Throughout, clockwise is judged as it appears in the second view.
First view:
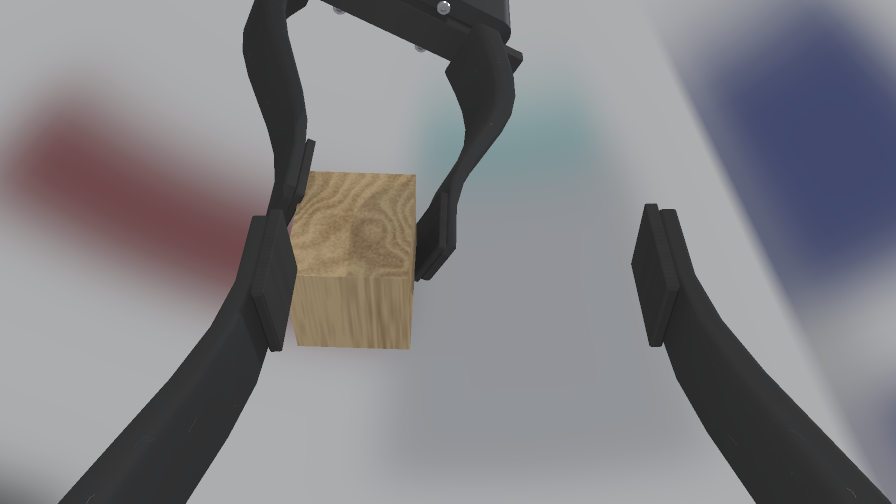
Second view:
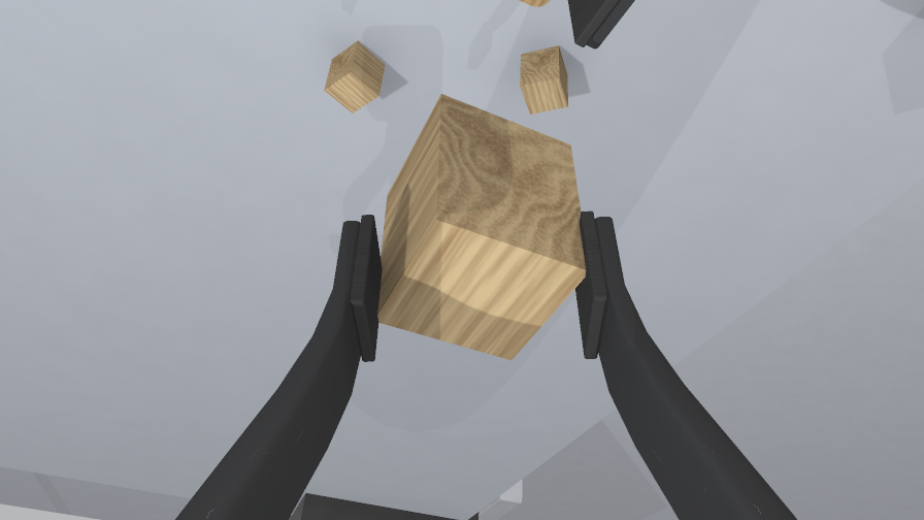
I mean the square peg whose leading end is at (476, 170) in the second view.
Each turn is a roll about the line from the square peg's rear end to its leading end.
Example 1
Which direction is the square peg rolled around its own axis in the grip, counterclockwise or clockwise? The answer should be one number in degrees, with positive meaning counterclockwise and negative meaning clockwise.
-27

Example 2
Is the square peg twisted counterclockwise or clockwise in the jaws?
clockwise
